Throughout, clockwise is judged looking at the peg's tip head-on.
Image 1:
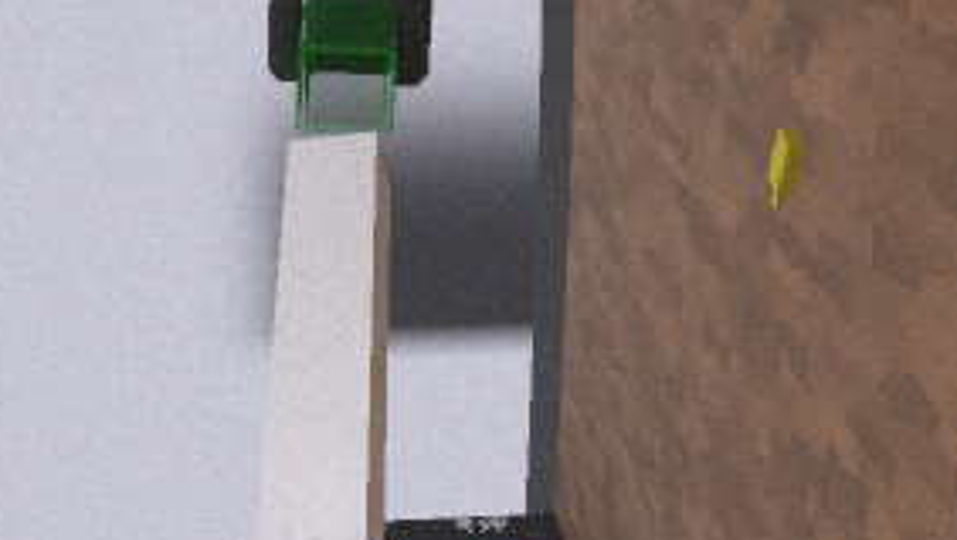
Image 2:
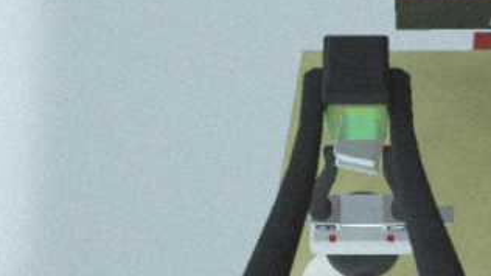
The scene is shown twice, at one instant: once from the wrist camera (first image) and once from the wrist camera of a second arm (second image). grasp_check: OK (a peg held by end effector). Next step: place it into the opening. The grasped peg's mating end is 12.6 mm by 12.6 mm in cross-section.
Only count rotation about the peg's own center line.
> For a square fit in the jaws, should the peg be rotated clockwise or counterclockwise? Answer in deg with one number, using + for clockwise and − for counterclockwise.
-12

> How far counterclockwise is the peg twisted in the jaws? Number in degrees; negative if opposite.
-12
